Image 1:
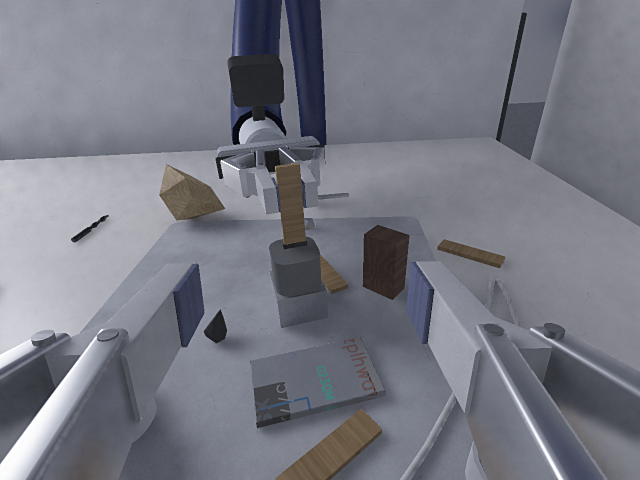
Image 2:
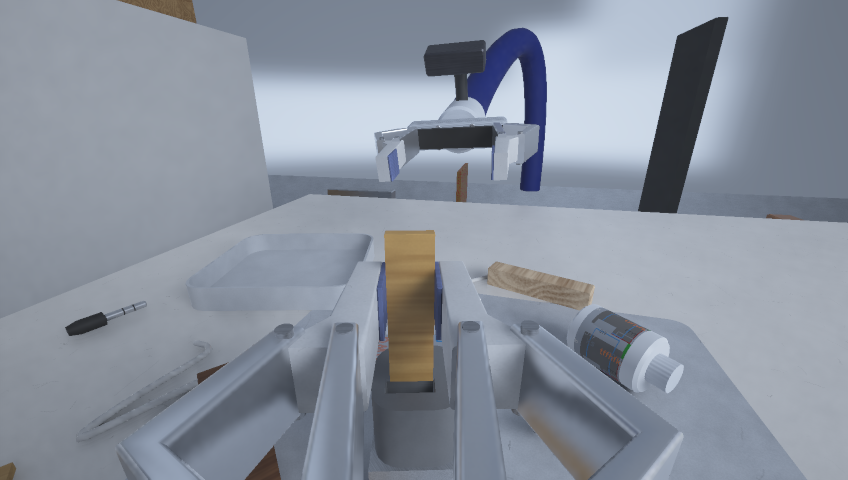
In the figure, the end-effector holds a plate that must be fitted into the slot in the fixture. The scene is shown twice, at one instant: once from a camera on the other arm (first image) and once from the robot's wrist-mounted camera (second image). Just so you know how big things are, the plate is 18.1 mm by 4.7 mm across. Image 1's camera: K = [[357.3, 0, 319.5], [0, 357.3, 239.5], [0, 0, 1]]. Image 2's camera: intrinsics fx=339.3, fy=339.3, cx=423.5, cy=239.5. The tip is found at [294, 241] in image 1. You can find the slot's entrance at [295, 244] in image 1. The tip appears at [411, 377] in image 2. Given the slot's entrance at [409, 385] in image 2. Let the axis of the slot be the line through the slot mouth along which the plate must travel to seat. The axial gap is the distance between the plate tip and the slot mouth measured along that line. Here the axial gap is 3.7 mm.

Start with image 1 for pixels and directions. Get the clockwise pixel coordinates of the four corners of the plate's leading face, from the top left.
[283, 242], [304, 238], [305, 241], [284, 244]
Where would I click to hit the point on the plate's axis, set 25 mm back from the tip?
[292, 214]
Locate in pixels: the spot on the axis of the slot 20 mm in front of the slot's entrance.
[293, 223]
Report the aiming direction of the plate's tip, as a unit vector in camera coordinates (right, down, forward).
[0.05, 0.86, 0.51]
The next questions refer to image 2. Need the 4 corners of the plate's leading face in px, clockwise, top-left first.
[390, 374], [432, 373], [433, 381], [390, 382]
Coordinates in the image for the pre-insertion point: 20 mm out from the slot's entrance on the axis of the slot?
[409, 347]
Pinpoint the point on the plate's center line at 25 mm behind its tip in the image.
[411, 328]
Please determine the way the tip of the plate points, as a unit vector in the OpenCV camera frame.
[0.00, 0.94, 0.35]
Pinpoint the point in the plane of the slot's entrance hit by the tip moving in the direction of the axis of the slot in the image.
[411, 384]
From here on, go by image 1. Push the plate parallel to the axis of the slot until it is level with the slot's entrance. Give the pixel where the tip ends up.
[295, 245]
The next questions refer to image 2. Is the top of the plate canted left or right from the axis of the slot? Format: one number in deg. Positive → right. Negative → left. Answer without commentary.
0.2
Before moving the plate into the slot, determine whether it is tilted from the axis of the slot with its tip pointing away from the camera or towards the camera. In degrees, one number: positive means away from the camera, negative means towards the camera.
0.0
